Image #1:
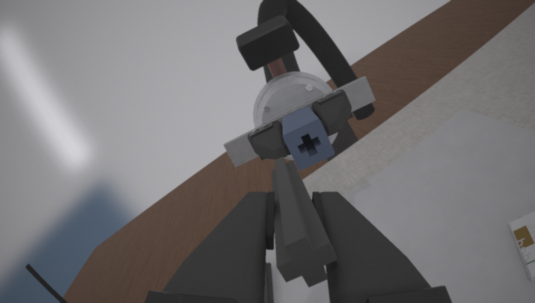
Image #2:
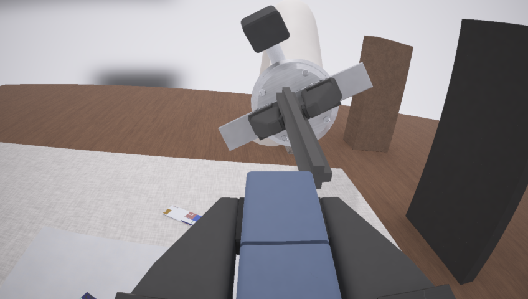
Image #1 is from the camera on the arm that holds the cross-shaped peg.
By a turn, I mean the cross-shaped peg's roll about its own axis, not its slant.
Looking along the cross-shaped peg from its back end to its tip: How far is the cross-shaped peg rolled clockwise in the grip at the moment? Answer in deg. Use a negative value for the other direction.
-27
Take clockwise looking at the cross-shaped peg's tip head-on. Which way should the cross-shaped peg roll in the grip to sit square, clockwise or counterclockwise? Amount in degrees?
27° counterclockwise
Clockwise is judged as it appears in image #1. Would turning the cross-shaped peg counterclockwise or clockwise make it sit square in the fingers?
Clockwise
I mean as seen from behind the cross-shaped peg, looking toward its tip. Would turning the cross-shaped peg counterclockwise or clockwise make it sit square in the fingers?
Clockwise
